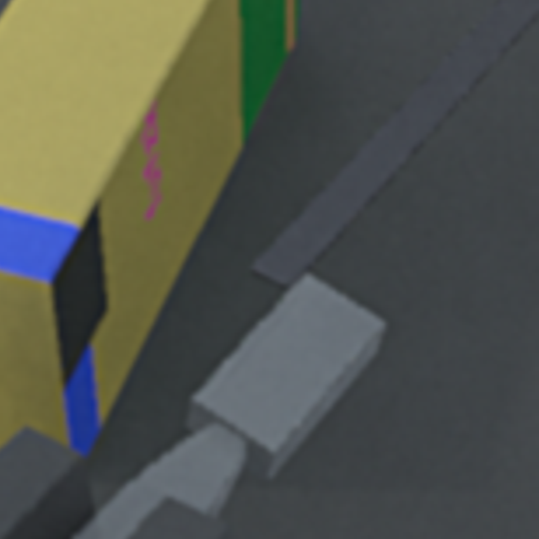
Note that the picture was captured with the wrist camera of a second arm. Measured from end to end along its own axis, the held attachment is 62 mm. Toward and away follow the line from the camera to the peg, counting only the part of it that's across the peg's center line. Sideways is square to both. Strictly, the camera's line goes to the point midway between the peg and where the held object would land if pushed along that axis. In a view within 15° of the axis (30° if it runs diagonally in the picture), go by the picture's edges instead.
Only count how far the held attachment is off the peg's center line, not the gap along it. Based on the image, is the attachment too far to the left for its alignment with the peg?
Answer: No

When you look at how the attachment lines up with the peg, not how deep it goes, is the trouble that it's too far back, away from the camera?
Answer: No

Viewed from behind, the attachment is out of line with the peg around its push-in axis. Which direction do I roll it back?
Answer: Counterclockwise

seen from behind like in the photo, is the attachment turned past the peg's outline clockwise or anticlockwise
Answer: clockwise
